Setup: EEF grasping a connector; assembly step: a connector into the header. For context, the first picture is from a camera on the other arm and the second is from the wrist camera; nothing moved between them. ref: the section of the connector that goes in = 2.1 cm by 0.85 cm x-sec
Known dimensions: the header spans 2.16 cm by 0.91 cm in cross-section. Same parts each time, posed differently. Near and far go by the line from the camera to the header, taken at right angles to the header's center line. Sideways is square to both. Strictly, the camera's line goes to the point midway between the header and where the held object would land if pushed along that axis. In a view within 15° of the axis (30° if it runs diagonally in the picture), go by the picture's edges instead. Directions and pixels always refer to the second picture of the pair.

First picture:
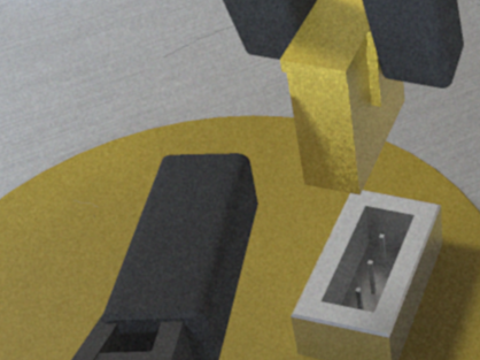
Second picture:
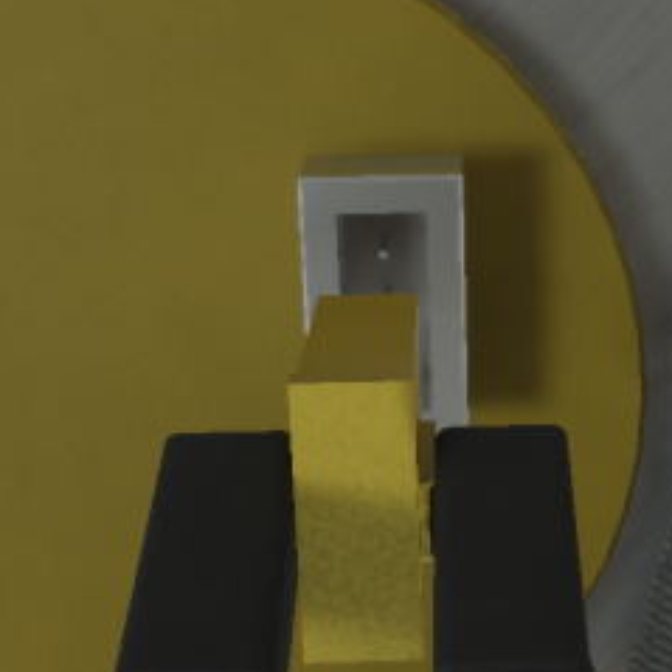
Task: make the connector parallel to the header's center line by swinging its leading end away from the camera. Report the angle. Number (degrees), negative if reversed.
0
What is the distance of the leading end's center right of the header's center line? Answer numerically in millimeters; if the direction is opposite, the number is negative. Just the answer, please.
0

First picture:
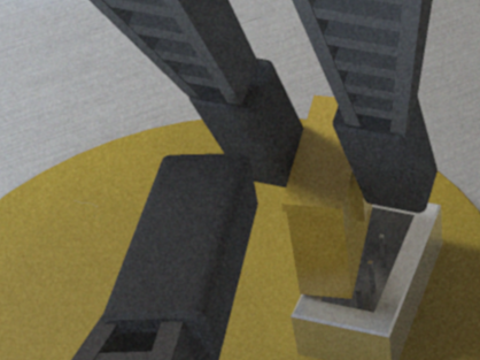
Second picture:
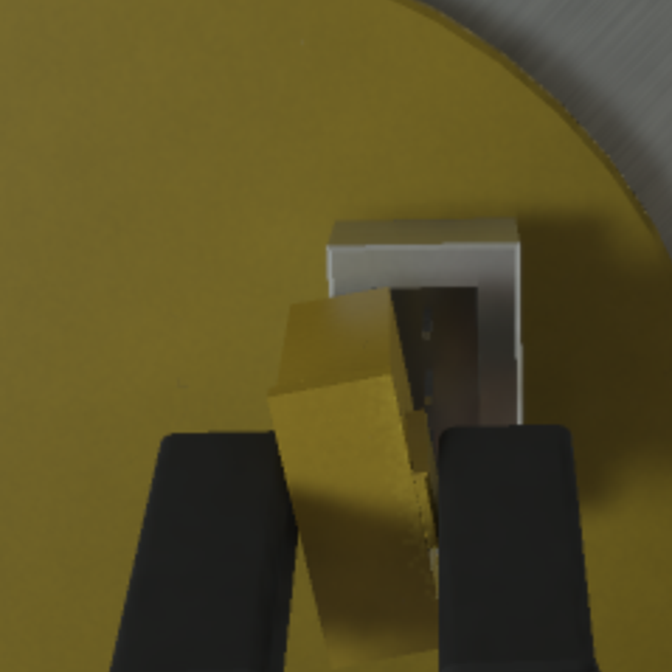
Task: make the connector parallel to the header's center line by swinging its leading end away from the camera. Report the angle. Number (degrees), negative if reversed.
2
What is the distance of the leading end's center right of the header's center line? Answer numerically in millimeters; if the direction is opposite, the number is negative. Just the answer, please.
-6

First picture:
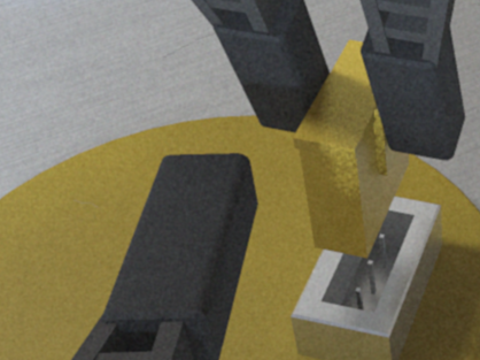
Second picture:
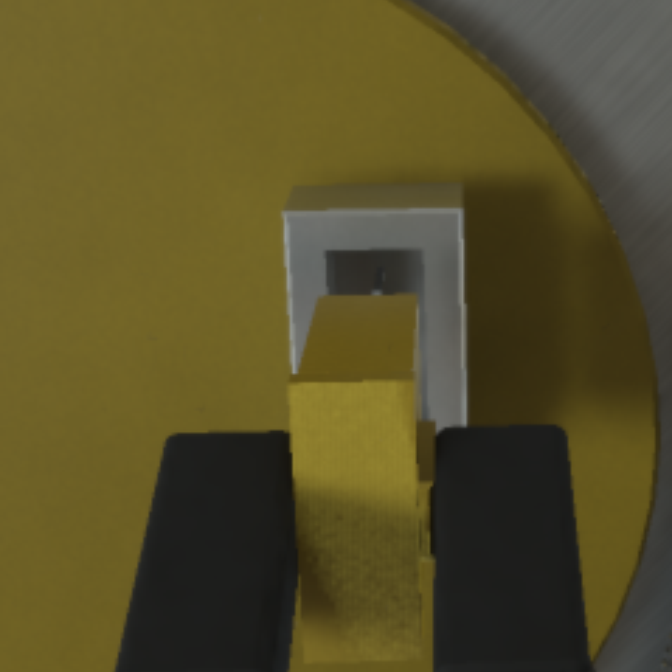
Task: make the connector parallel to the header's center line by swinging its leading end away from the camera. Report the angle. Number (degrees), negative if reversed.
0
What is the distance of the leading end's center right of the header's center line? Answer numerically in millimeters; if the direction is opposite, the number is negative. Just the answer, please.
0

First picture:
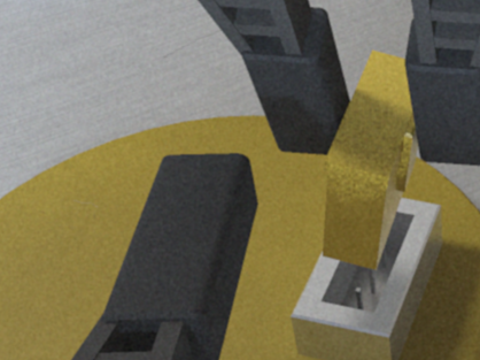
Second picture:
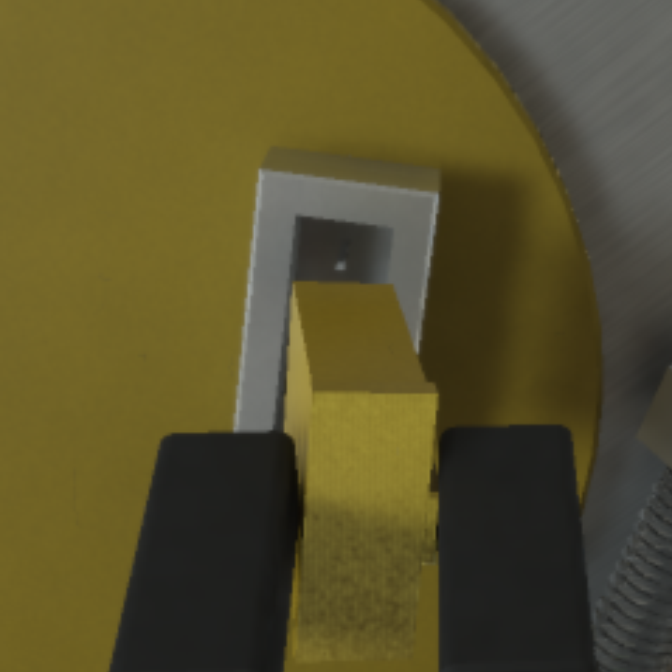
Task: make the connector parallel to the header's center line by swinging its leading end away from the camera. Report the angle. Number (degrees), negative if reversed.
3
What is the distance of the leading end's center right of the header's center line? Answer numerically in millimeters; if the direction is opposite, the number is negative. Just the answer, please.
1

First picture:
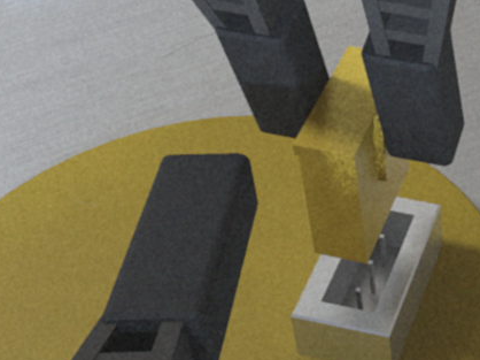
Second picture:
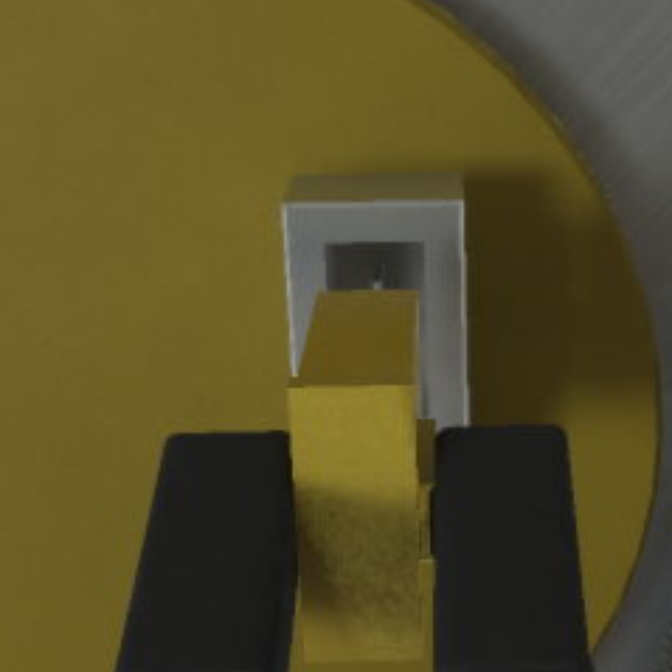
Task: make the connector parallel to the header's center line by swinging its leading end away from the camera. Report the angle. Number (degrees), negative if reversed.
0

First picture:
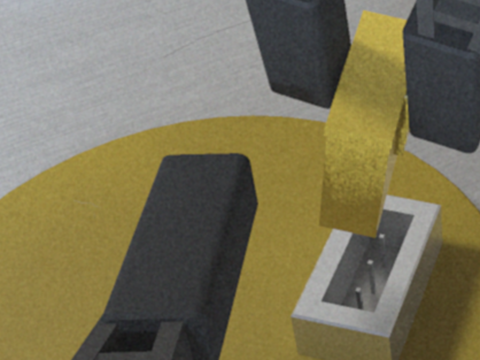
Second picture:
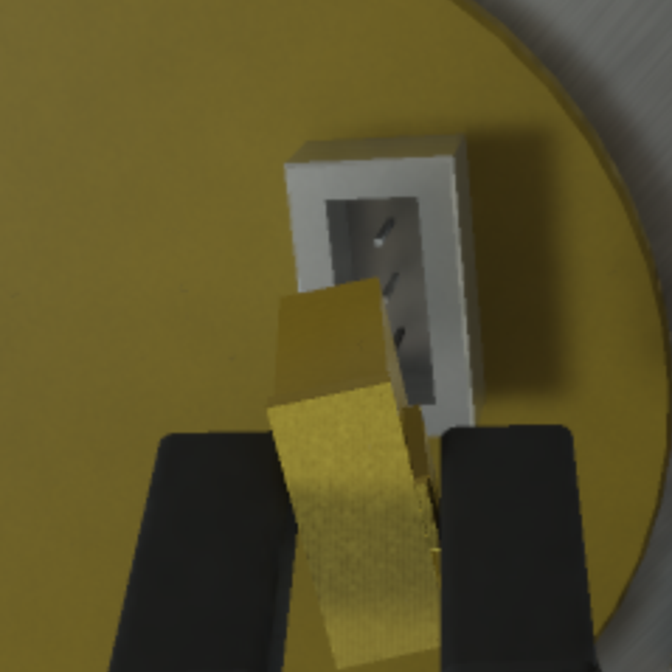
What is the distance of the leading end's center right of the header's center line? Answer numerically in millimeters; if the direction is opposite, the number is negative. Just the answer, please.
2
